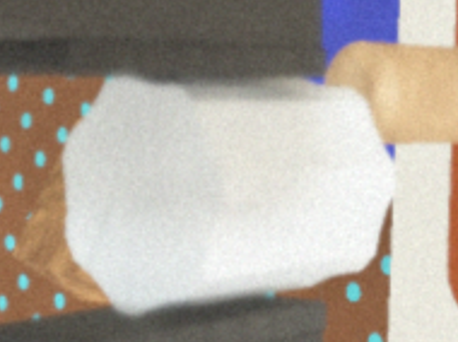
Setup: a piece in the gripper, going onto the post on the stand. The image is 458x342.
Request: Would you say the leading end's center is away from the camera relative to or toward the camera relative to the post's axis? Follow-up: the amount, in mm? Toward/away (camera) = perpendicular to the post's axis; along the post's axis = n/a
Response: Away, 1 mm
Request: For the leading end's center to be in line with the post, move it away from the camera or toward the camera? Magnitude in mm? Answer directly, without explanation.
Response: Toward, 1 mm
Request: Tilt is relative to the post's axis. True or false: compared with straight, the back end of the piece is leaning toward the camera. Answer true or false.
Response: true
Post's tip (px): (348, 93)
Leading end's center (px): (315, 180)
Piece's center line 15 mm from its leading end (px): (172, 191)
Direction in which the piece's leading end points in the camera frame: [0.54, 0.00, 0.84]
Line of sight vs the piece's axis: 43°
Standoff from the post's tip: 3 mm
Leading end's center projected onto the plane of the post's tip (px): (340, 179)
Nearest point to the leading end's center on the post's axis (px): (323, 92)
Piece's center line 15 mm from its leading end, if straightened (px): (164, 189)
